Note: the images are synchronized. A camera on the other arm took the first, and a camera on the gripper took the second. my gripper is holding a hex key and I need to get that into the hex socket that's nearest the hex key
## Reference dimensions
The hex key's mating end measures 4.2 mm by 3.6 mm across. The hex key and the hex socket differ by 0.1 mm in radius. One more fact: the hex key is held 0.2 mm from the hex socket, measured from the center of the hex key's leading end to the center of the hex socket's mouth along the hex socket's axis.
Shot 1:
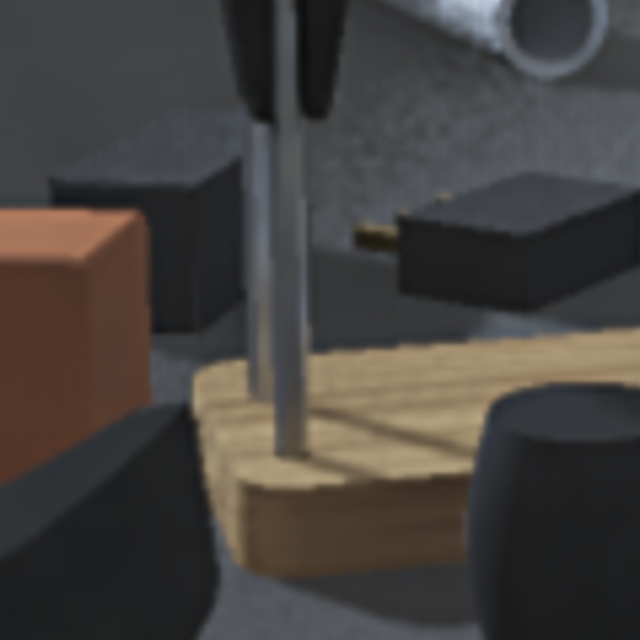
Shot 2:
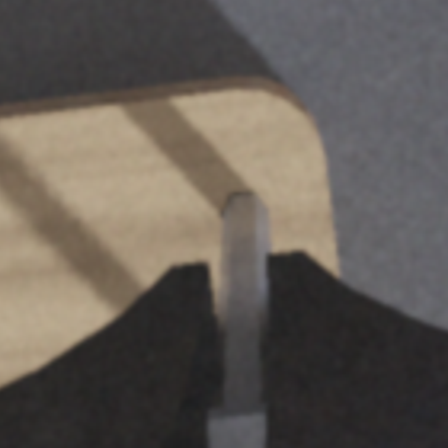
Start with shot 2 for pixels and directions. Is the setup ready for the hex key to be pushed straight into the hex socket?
Yes. It's lined up and straight, so push it straight in.
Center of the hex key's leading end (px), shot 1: (292, 453)
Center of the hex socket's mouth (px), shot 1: (294, 454)
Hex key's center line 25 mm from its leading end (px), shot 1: (288, 245)
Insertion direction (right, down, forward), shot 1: [0.00, 0.98, 0.19]
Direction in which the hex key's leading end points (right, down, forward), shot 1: [0.00, 0.98, 0.19]
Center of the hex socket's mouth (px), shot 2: (244, 213)
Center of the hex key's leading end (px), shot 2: (245, 213)
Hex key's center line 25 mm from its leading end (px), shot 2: (246, 274)
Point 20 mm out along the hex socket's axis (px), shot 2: (244, 260)
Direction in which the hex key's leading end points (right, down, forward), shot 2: [0.05, -0.11, 0.99]
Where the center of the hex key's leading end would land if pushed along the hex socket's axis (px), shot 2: (245, 213)
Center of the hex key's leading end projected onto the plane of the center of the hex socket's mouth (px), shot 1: (292, 454)
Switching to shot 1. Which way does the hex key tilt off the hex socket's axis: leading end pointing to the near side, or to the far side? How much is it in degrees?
0°
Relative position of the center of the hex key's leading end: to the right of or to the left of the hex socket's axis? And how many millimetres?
0.1 mm left
